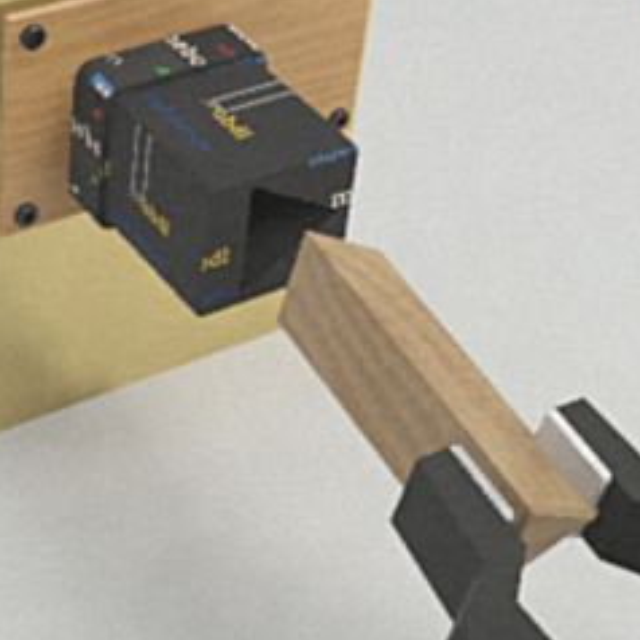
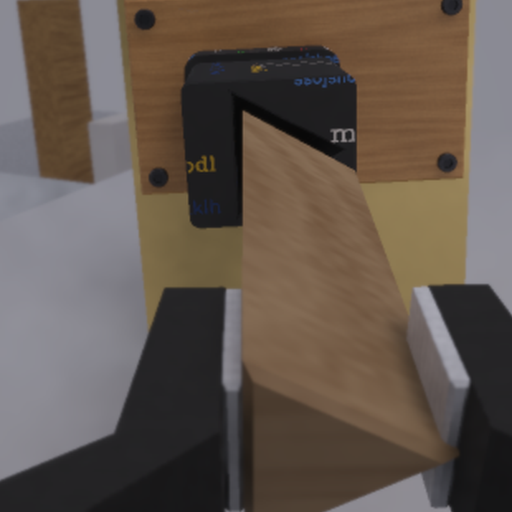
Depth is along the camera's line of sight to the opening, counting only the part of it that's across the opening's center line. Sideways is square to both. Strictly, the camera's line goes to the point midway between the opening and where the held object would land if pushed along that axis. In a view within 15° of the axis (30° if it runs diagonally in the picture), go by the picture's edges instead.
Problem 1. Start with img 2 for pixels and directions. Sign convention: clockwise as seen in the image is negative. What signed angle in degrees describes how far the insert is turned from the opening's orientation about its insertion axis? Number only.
-2
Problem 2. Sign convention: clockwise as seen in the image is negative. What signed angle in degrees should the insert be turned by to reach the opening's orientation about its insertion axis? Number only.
2
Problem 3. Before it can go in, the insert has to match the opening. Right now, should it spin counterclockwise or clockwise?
counterclockwise
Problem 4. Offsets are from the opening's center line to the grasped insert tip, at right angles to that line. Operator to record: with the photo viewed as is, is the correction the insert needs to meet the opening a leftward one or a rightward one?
Leftward
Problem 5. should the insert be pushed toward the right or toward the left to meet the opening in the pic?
toward the left
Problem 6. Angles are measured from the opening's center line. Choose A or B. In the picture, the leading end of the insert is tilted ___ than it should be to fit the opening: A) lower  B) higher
B
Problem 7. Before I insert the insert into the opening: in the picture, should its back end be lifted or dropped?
Lifted
